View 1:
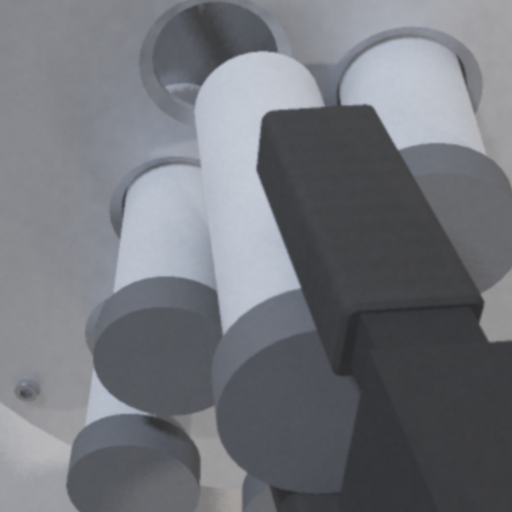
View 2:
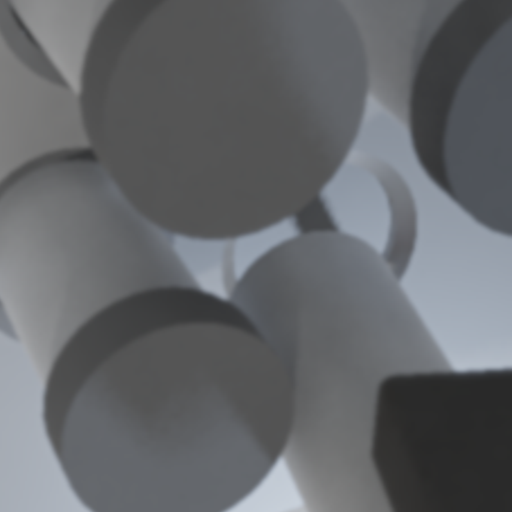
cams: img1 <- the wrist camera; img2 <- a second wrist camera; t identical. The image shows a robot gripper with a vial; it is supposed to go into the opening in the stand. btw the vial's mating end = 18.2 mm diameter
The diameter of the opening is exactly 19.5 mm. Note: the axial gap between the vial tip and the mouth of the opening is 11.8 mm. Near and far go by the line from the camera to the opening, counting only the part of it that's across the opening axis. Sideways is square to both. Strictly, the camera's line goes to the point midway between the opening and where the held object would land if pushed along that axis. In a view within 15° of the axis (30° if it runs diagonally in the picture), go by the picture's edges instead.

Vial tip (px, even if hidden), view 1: [256, 106]
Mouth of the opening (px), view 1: [214, 64]
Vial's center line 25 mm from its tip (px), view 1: [276, 193]
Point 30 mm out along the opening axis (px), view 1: [210, 170]
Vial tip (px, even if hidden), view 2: [306, 303]
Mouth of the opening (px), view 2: [320, 250]
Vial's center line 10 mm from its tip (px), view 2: [334, 354]
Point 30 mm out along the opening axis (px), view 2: [436, 380]
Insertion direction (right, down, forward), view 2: [-0.24, -0.60, 0.76]
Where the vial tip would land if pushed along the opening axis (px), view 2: [267, 255]
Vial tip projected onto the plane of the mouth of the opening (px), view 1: [255, 67]
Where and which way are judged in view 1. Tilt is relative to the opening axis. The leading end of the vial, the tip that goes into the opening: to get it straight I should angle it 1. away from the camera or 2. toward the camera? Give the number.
2
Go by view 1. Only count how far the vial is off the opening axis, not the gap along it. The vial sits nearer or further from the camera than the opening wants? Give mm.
Further, 0.8 mm.
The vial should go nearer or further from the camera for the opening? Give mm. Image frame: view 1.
Nearer, 0.8 mm.
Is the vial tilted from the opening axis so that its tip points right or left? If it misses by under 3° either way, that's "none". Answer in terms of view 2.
Right
